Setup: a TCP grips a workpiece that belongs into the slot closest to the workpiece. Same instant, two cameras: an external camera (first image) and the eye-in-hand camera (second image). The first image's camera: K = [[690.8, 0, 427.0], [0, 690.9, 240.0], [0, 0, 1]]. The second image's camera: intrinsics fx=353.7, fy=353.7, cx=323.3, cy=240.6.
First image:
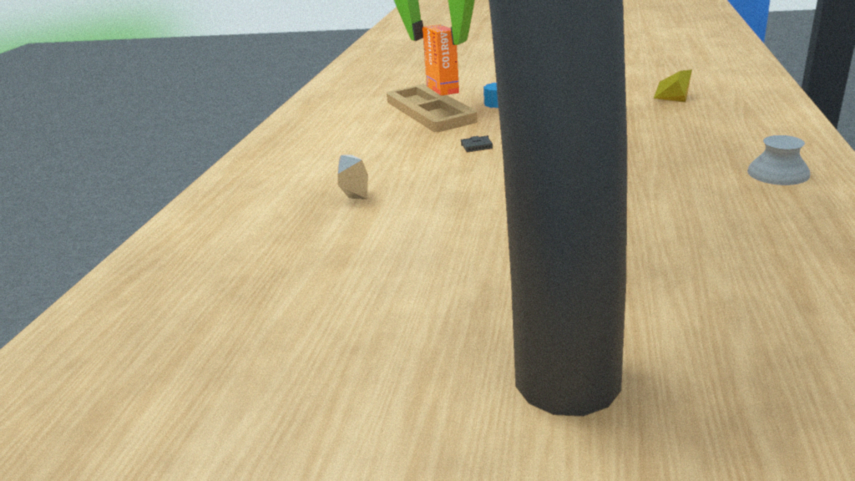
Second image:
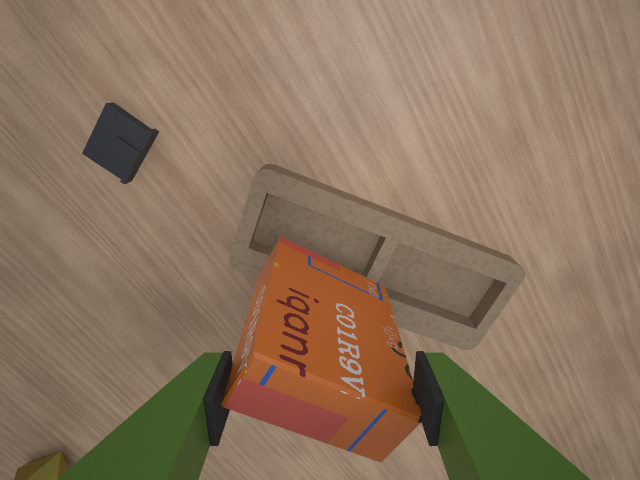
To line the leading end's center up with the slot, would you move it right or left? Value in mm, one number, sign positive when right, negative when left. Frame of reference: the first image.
-4
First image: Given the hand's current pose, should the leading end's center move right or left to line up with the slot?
left
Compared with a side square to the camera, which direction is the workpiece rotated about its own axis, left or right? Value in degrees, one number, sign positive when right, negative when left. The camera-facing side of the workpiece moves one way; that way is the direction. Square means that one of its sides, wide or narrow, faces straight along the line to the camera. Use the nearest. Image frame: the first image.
18
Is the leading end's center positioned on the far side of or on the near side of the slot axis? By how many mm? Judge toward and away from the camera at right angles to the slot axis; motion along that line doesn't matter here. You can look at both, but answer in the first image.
far side, 8 mm
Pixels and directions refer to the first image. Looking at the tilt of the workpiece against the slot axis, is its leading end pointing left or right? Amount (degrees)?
left, 1 degree
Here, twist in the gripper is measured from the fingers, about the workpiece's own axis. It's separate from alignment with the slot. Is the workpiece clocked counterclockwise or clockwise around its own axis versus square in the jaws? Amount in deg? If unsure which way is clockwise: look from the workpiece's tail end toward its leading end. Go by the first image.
clockwise, 29 degrees
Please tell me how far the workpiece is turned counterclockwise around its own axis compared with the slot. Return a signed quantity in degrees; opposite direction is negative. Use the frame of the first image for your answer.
-8
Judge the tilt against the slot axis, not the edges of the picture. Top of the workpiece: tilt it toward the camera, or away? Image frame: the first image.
Toward
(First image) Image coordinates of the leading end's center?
(442, 90)
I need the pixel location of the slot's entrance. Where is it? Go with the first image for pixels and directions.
(440, 108)
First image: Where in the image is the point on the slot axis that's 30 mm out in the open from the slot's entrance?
(437, 78)
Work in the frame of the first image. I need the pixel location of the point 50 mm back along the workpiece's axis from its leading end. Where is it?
(439, 37)
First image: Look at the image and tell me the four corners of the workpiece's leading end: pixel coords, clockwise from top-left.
(427, 86), (443, 84), (458, 93), (441, 95)
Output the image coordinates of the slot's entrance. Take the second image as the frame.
(316, 242)
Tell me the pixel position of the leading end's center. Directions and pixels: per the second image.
(322, 280)
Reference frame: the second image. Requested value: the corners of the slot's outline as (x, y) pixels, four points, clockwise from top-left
(266, 192), (386, 237), (361, 288), (248, 248)
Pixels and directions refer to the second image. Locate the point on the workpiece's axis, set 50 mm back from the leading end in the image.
(323, 384)
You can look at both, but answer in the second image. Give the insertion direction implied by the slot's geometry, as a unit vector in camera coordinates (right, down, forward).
[0.03, -0.39, 0.92]
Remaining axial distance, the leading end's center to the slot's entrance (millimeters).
16 mm
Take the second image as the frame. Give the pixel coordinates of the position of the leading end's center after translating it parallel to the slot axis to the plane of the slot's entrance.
(323, 261)
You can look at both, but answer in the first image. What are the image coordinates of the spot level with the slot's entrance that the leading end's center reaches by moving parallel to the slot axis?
(443, 105)
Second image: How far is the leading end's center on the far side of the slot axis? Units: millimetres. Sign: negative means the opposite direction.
8
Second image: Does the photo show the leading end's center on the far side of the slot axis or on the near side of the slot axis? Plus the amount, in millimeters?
far side, 8 mm
